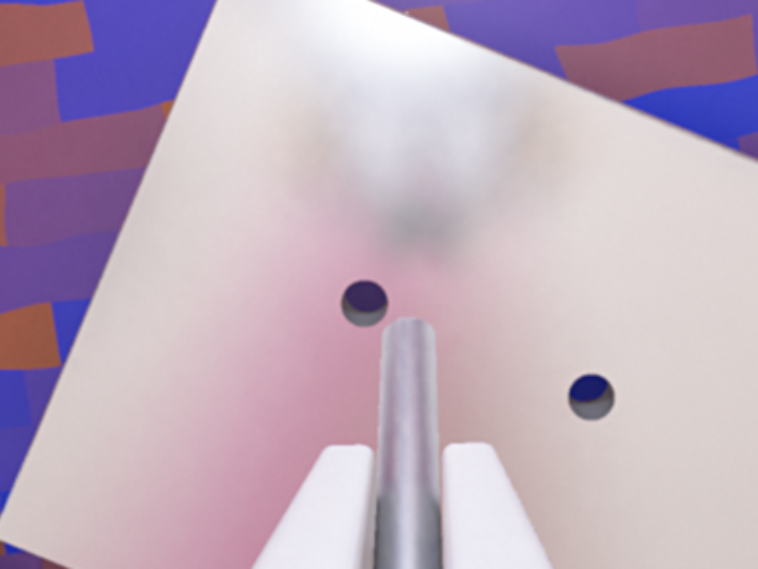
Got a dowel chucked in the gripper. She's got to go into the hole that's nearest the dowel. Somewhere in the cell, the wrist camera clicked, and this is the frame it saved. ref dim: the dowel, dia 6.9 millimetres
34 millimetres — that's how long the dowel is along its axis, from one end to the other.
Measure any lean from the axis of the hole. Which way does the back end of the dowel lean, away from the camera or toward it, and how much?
Away from the camera, 24.3 degrees.
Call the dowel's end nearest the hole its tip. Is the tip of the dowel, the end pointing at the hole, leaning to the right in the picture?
No
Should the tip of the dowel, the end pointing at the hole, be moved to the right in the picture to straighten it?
Yes
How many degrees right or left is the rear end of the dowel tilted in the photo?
4.9° right.
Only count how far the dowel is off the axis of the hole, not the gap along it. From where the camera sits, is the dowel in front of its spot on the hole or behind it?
in front
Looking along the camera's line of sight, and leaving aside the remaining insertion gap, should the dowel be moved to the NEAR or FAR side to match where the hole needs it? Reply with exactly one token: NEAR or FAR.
FAR
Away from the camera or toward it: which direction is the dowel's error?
Toward the camera.
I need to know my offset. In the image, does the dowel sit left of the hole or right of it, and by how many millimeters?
Right of it, 6.7 mm
